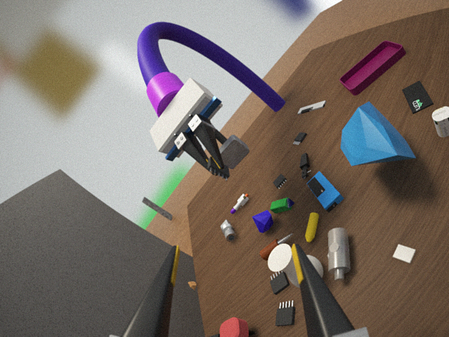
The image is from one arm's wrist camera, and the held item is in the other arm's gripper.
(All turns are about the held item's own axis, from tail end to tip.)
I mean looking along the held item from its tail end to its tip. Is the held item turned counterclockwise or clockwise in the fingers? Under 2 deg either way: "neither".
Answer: clockwise

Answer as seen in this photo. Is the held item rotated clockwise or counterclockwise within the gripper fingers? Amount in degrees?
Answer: 6 deg counterclockwise
